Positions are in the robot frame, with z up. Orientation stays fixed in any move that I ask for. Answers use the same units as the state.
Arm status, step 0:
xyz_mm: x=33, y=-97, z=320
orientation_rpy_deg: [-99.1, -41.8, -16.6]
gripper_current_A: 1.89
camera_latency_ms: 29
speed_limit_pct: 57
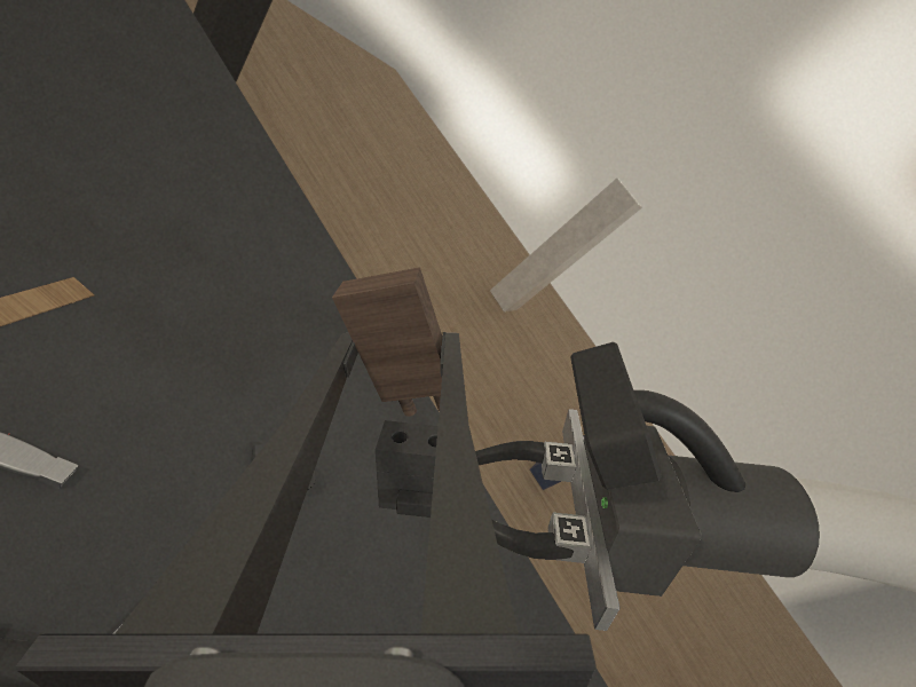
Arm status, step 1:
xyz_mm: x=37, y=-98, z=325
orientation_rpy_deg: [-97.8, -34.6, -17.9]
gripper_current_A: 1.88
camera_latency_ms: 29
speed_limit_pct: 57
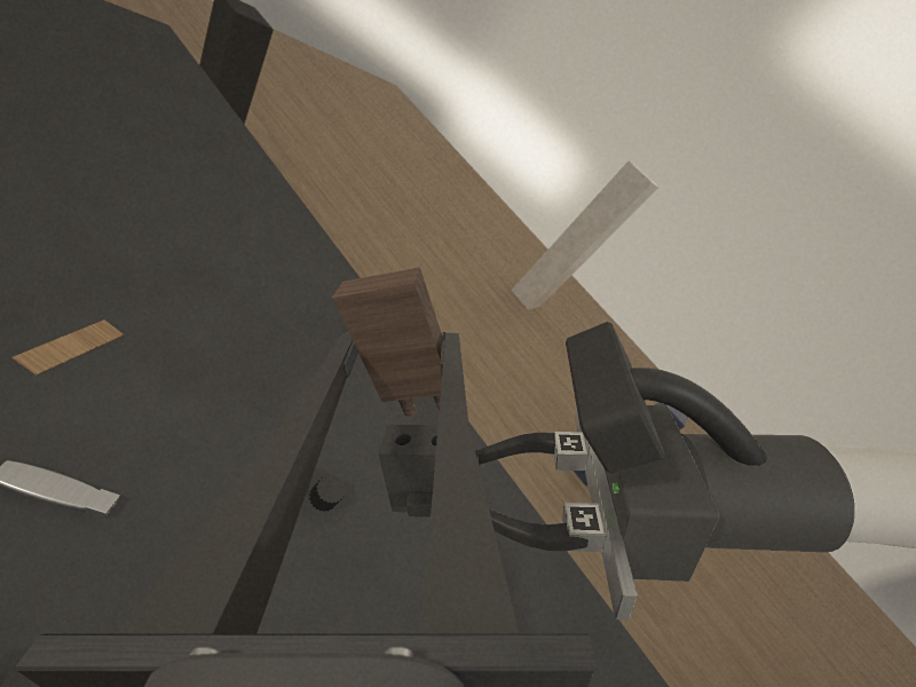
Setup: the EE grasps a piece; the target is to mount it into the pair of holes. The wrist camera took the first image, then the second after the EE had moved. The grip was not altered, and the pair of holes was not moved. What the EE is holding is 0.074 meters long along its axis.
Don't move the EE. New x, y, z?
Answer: x=37, y=-98, z=325
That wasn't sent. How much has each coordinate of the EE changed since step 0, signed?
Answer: x=4, y=-1, z=5
